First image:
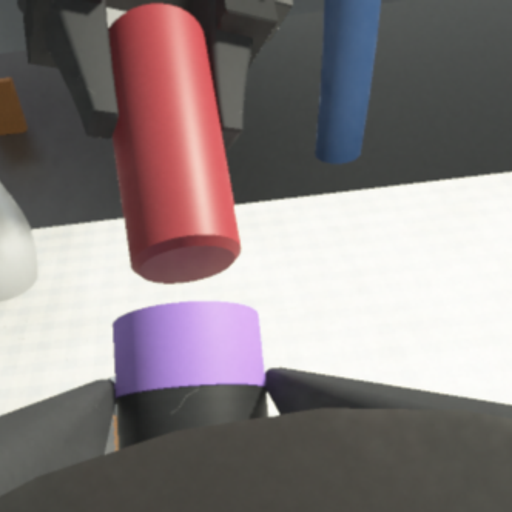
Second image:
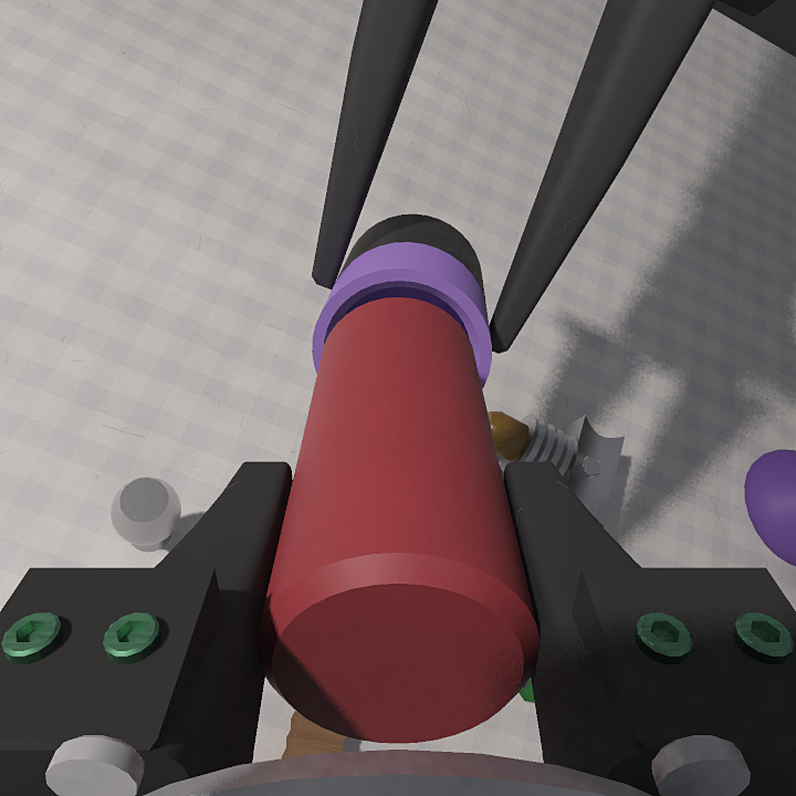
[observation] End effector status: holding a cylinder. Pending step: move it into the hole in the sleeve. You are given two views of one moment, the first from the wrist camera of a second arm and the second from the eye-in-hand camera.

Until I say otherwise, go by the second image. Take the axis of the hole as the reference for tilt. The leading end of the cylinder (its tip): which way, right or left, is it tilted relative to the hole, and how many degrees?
Left, 4°
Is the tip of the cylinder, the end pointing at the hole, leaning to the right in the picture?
No
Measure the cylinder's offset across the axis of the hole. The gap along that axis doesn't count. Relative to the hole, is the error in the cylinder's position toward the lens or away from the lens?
Toward the lens
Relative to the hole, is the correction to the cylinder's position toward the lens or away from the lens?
Away from the lens
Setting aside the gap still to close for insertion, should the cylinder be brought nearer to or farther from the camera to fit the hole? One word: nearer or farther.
farther
